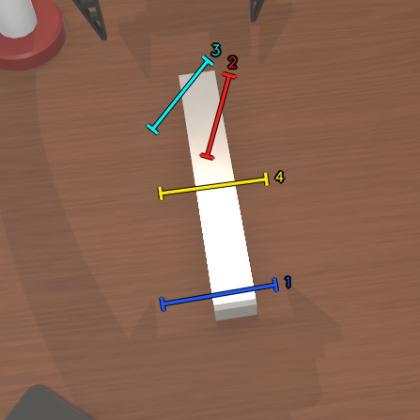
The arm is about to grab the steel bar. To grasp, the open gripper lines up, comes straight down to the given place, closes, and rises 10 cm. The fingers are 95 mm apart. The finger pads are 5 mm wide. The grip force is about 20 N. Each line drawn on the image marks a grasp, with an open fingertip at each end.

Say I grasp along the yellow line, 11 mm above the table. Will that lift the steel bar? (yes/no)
yes
